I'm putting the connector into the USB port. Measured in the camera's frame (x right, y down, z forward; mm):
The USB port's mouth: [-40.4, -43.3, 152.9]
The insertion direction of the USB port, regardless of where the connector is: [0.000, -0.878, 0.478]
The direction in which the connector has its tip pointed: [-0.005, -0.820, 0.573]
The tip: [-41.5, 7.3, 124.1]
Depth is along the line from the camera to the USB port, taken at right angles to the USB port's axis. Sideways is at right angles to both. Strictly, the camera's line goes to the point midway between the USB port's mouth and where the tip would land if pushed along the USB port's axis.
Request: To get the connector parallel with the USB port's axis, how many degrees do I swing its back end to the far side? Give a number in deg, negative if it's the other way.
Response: 6
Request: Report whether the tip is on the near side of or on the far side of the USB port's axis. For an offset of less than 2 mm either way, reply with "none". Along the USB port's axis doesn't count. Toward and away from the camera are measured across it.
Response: none
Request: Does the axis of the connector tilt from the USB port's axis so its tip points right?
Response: yes
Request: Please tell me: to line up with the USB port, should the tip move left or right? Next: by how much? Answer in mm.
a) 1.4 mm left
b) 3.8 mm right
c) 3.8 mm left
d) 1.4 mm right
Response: d
